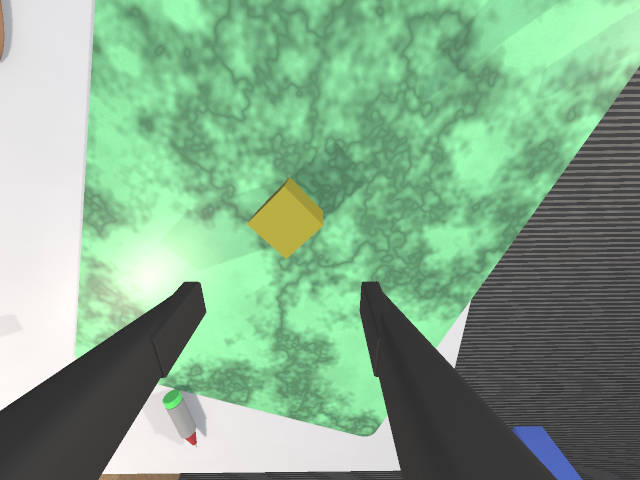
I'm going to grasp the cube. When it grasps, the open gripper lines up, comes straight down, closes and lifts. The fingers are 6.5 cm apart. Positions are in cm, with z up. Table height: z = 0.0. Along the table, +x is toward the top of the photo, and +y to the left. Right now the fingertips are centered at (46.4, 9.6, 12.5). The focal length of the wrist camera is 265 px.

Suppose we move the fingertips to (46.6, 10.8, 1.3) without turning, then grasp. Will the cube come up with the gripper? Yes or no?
Yes

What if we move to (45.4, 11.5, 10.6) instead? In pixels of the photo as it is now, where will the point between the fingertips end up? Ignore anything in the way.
(250, 291)

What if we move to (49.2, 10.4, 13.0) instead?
(254, 237)

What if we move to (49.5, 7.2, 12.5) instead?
(343, 226)

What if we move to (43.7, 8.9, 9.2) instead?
(305, 302)
